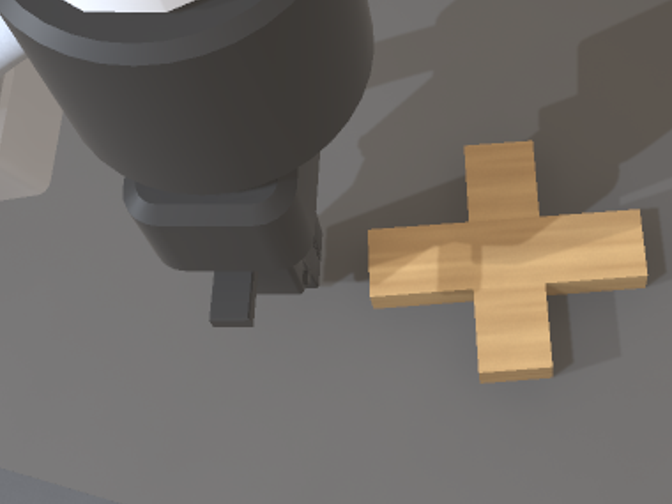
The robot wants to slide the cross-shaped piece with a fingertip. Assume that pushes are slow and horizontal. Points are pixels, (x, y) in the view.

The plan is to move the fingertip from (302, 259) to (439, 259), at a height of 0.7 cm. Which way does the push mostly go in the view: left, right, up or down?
right

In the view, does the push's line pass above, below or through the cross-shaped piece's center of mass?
Through it

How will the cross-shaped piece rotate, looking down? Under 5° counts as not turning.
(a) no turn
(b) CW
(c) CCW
a
